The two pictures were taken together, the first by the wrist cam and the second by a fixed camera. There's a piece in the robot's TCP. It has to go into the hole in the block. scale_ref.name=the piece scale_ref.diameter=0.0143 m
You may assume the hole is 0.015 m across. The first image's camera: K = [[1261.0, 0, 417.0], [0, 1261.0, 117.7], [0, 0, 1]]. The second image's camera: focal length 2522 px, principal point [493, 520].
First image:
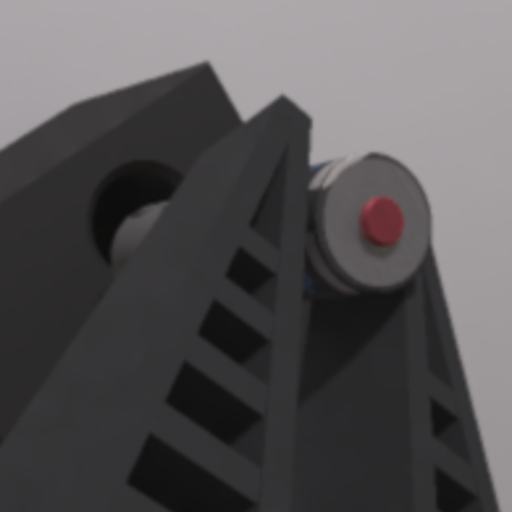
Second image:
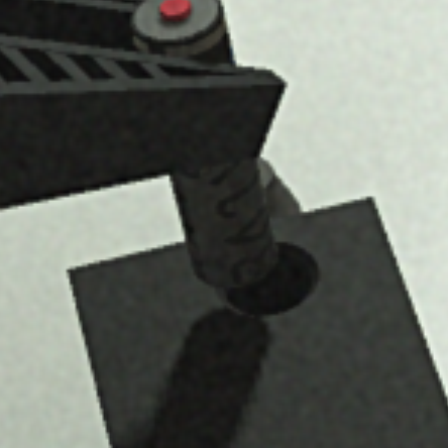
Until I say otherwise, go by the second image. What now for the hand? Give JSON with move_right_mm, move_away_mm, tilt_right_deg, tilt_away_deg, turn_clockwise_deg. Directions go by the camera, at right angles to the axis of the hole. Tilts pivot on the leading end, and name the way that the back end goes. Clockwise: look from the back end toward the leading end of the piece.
{"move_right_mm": 4.6, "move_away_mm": 3.4, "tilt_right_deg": 2, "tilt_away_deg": -3, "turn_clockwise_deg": 0}
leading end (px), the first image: [161, 259]
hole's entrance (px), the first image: [146, 223]
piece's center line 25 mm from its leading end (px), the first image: [255, 243]
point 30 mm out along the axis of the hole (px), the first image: [265, 208]
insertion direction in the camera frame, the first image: [-0.64, 0.13, 0.76]
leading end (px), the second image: [235, 260]
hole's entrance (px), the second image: [266, 278]
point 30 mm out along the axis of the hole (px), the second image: [241, 144]
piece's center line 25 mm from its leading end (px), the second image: [207, 142]
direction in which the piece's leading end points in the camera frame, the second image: [0.10, 0.67, 0.73]
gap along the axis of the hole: 8 mm
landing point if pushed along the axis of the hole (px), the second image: [242, 297]
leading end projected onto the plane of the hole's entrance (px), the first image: [131, 261]

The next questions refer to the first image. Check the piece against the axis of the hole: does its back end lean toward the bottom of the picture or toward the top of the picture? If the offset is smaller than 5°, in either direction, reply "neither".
neither

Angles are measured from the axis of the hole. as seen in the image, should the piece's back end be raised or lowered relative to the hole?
it should be lowered.

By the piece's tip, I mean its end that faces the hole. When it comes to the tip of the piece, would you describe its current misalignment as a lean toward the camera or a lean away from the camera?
Away

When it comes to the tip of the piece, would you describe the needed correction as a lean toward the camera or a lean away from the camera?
Toward
